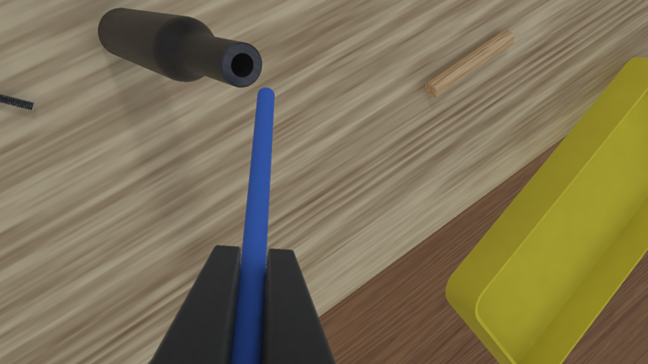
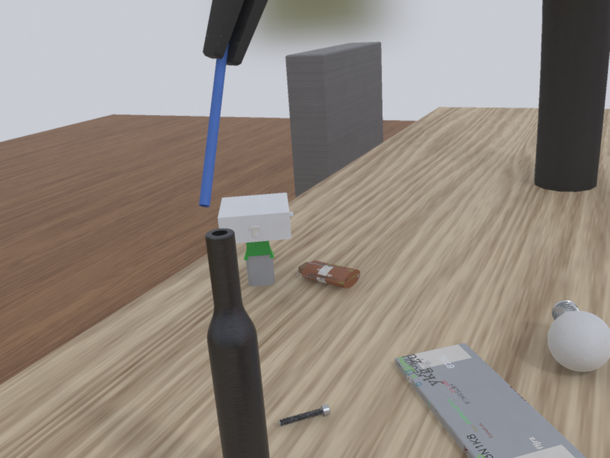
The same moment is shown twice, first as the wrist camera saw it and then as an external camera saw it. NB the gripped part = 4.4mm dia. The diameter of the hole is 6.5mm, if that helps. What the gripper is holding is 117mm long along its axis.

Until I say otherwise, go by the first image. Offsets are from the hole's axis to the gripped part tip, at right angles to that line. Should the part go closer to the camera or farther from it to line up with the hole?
Closer

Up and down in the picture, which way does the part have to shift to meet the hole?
Up

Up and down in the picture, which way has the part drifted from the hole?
Down

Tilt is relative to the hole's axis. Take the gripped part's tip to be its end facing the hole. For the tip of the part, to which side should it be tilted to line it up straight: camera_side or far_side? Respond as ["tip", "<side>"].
["tip", "camera_side"]

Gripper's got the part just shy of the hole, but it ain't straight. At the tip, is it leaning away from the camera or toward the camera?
Away

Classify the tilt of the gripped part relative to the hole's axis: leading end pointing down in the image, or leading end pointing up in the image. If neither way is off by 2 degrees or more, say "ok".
up

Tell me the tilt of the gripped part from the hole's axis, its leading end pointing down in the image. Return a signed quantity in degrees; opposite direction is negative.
-27
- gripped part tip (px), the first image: (266, 95)
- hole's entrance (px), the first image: (242, 65)
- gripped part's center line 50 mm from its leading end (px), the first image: (256, 224)
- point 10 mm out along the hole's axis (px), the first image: (258, 69)
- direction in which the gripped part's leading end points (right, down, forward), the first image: [-0.04, -0.59, 0.81]
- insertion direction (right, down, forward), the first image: [-0.51, -0.26, 0.82]
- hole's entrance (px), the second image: (219, 233)
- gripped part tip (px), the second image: (204, 205)
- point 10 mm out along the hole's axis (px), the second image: (216, 209)
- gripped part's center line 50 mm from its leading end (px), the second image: (217, 90)
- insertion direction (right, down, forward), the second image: [0.06, 0.94, 0.34]
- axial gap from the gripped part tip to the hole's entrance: 11 mm
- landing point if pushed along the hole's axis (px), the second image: (207, 230)
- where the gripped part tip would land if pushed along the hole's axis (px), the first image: (249, 89)
